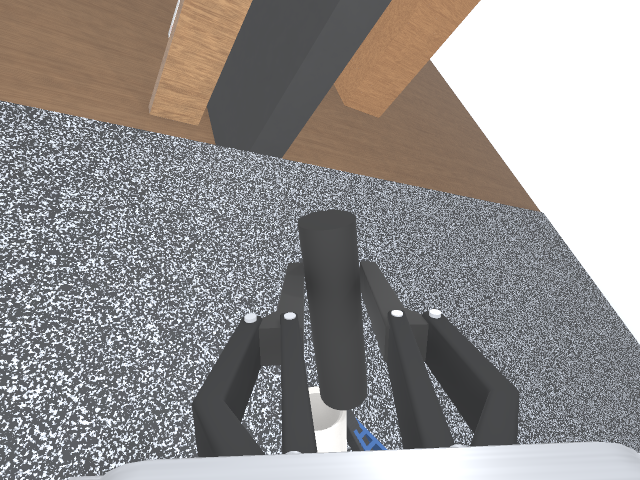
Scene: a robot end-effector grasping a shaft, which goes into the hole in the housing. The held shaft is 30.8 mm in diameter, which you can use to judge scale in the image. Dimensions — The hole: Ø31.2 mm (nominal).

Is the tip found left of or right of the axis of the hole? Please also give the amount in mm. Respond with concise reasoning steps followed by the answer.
Tip at (343, 390), hole at (316, 408)
Gap along the axis ≈ 13.1 mm
Pushed straight in, it lands at (343, 406)
Its miss has a component of 27.4 px right
Scale that way ≈ 1.52 px/mm
Offset = 27.4 / 1.52 = 18.0 mm
So: Right, 18.0 mm
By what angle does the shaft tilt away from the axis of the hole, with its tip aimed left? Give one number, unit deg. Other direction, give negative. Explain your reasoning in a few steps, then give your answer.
Tip at (343, 390)
50 mm back along its center line: (337, 326)
If it were straight, that would be at (342, 322)
The difference has a component of 5.4 px left
At about 1.66 px/mm, that's 5.4 / 1.66 = 3.3 mm
Its rear end leans asin(3.3 / 50) = 4° that way, so its tip points right
So: -4
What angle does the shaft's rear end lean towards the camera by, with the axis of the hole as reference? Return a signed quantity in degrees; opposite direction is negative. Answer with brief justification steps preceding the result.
If it were straight, the shaft would be seen about 48° from end-on
It's seen about 44° from end-on
Its rear end leans 48 - 44 = 4° towards the camera, so its tip points away from the camera
So: +4
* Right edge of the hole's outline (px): (340, 407)
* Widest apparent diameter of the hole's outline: 47 px
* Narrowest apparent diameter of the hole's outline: 37 px
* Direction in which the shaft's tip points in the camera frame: [0.10, 0.93, 0.36]
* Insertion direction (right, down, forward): [0.03, 0.95, 0.30]
